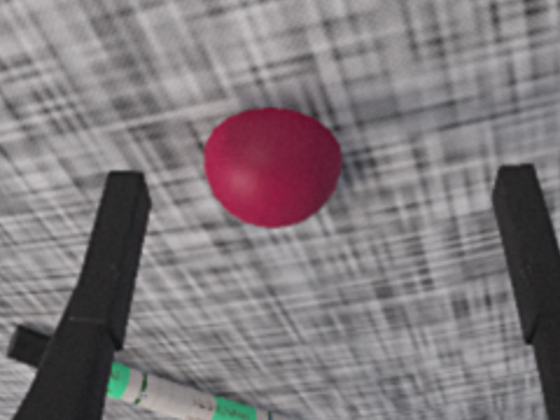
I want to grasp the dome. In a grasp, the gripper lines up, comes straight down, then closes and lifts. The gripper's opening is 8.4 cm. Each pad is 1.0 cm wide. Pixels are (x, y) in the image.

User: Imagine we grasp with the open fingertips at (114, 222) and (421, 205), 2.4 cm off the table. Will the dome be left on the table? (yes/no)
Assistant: yes
